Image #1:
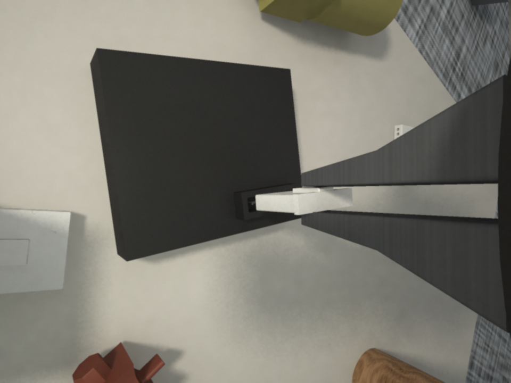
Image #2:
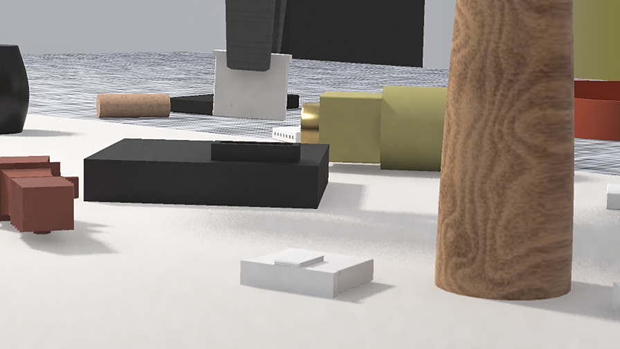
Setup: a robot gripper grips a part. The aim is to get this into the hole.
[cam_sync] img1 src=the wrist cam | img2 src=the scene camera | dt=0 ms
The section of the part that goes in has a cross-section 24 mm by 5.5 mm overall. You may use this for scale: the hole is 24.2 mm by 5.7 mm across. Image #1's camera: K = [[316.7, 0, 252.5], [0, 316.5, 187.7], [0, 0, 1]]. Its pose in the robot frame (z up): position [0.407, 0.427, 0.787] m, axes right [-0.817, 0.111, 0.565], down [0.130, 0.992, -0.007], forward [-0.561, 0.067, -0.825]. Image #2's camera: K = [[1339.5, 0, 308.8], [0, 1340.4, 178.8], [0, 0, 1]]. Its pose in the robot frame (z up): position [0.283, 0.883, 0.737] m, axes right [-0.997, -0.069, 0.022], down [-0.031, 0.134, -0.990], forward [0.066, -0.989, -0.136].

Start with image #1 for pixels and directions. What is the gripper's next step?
Swing the part's back end 2.2 degrees to the near side, pivoting on its leading end. Twist it 3.2 degrees counterclockwise, as seen from its back end. Shift the part 0.27 cm to the far side. Then push it straight in.
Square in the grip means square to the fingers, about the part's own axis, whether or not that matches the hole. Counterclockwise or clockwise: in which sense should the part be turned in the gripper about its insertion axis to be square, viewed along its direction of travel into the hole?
Clockwise
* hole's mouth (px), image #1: x=273, y=200
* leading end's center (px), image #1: x=281, y=199
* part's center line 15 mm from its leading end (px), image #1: x=311, y=200
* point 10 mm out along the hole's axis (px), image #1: x=289, y=201
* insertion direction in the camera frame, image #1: [-0.57, 0.01, 0.82]
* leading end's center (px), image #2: x=249, y=118
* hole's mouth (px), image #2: x=256, y=143
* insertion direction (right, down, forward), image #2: [-0.02, 0.99, 0.14]
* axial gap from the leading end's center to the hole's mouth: 0.82 cm
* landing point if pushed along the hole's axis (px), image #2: x=248, y=142
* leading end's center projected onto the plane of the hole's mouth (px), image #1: x=267, y=199
